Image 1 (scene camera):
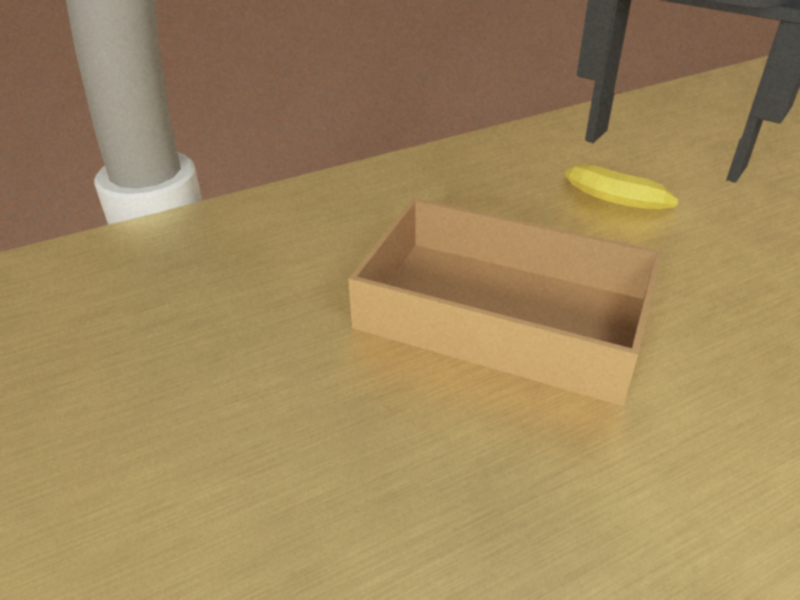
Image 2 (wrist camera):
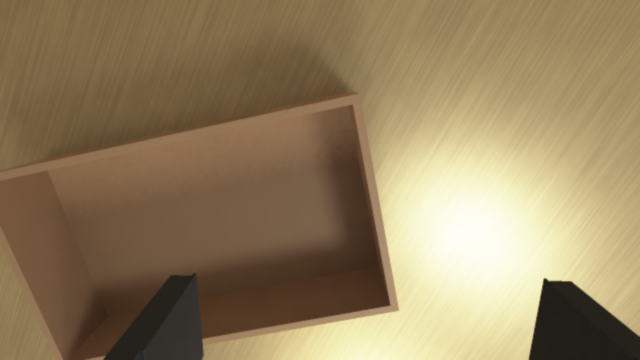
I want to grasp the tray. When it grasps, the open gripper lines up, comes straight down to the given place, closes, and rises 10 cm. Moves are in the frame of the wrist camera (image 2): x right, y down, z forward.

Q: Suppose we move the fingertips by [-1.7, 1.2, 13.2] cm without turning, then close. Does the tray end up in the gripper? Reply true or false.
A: false
